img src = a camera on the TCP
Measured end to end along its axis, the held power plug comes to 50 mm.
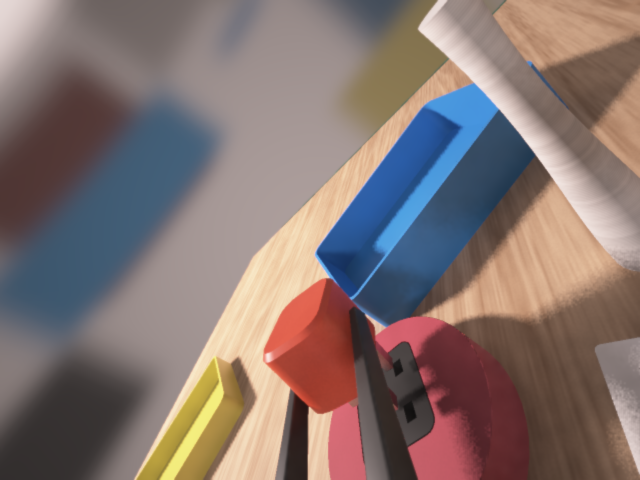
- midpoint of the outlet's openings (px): (388, 399)
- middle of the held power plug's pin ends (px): (374, 393)
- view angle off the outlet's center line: 49.5 degrees
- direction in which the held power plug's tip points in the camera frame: [0.66, 0.74, 0.16]
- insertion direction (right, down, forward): [0.78, 0.56, 0.28]
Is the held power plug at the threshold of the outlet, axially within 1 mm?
no
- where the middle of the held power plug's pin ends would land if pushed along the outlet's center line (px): (390, 402)
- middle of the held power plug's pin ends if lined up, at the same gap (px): (371, 389)
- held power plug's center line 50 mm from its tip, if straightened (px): (280, 340)
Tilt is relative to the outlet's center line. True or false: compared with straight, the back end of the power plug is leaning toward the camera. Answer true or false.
false
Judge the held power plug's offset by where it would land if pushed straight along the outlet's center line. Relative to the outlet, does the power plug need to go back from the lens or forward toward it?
Back from the lens, 2.3 mm.
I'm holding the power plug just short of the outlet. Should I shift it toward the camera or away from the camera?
I should shift it away from the camera.
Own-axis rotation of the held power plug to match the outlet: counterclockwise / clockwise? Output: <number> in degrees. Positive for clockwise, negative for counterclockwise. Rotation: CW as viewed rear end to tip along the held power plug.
0.0
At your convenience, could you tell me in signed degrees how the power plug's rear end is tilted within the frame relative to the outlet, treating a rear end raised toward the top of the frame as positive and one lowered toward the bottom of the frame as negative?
+14.3°
